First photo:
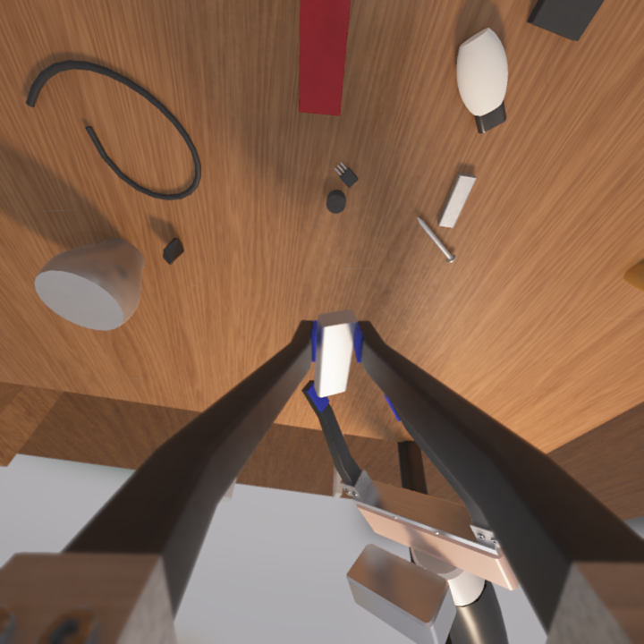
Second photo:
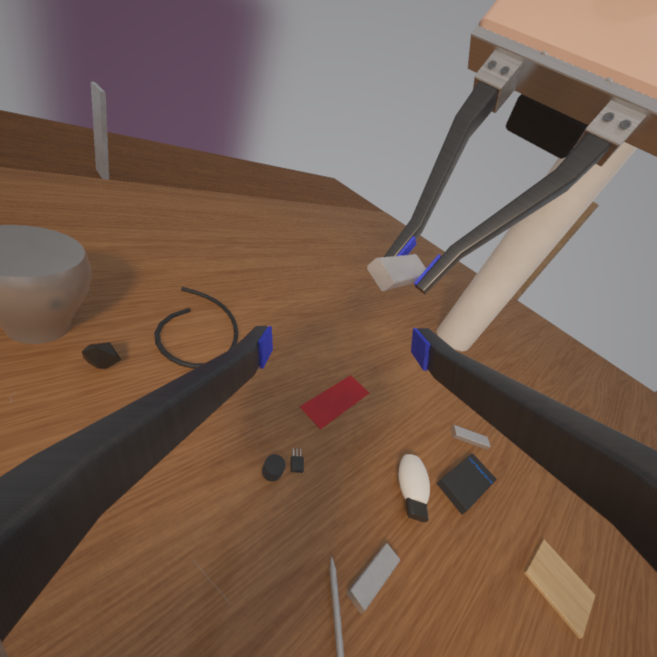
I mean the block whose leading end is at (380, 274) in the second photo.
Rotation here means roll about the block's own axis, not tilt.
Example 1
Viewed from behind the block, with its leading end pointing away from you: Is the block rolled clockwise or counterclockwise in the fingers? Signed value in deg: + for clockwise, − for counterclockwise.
-18
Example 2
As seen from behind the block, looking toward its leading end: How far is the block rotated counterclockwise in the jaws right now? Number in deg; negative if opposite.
18
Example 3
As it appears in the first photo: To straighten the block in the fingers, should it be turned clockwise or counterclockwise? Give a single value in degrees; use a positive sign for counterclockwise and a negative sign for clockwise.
-18
